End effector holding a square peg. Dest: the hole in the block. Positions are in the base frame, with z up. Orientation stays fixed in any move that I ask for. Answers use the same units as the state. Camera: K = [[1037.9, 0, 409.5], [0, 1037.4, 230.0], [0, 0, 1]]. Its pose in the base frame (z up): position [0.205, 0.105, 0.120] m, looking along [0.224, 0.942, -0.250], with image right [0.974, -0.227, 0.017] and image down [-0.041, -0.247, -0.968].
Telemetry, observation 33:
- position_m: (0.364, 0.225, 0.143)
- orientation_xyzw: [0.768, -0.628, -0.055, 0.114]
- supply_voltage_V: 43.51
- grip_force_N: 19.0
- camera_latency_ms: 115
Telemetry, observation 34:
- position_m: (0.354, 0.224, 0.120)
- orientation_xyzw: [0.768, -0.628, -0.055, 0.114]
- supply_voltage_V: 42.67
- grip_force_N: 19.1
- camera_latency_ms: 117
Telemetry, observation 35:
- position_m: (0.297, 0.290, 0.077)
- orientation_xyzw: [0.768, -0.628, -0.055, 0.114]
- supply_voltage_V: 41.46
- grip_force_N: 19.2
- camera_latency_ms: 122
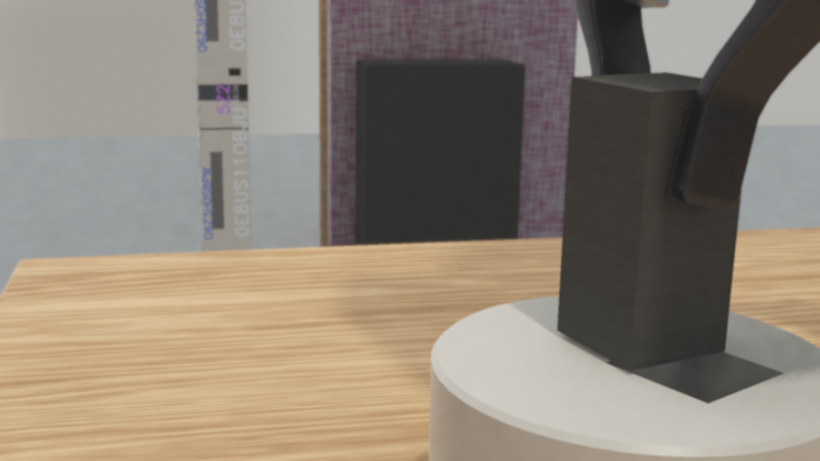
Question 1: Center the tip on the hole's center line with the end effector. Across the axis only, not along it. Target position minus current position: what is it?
(0.006, -0.013, 0.000)

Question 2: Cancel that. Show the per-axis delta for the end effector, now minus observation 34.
(-0.057, 0.066, -0.043)

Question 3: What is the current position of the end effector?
(0.297, 0.290, 0.077)
